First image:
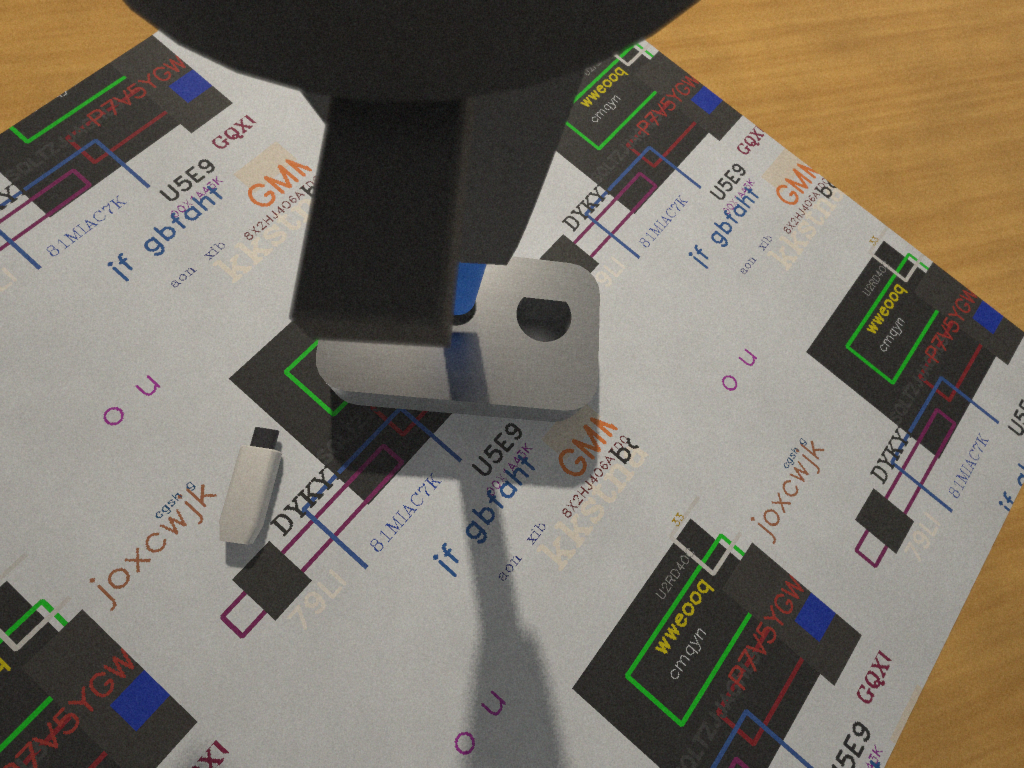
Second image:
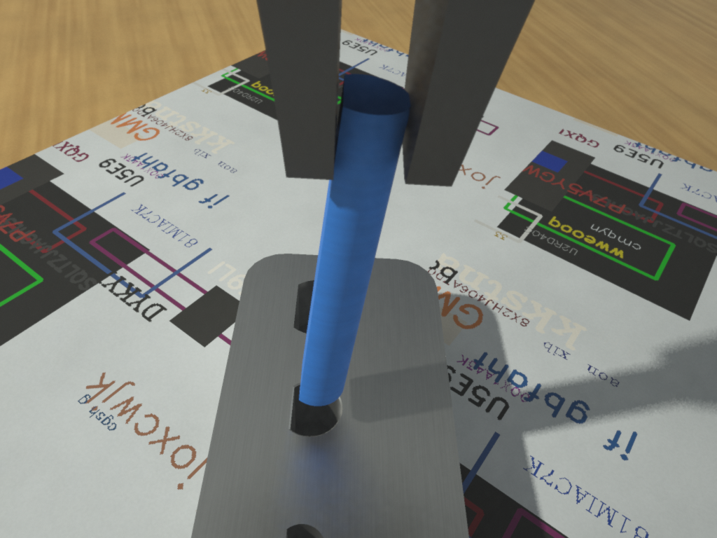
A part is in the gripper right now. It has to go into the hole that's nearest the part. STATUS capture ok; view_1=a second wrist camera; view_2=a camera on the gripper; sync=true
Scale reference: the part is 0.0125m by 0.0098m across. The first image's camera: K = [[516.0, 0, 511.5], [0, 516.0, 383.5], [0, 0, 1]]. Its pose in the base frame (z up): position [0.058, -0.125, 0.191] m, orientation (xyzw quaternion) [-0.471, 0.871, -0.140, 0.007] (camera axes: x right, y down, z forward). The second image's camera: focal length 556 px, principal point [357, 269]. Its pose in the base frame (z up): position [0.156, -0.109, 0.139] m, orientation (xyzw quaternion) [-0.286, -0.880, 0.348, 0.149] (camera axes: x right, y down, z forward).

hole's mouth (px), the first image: [455, 305]
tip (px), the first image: [456, 296]
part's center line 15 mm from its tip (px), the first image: [459, 280]
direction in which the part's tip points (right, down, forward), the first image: [-0.17, 0.15, 0.97]
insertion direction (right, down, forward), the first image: [-0.12, 0.25, 0.96]
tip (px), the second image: [316, 382]
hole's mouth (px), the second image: [311, 407]
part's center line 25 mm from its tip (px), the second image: [330, 305]
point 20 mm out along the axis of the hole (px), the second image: [311, 358]
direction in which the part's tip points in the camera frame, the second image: [-0.16, 0.73, 0.67]
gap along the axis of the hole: 10.5 mm
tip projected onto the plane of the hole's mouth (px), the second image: [316, 406]
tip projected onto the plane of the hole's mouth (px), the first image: [456, 309]
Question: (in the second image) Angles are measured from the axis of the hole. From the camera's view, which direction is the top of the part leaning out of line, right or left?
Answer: Right
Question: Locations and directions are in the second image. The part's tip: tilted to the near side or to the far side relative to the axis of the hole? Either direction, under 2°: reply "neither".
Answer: near side
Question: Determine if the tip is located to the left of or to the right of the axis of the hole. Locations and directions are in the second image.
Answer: right
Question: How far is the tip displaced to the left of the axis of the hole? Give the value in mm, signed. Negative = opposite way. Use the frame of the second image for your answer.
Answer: -1.2
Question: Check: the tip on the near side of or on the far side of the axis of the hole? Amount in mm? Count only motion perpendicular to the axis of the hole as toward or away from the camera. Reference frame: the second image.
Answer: 0.3 mm to the far side
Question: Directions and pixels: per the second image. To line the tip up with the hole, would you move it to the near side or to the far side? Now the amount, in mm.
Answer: 0.3 mm to the near side
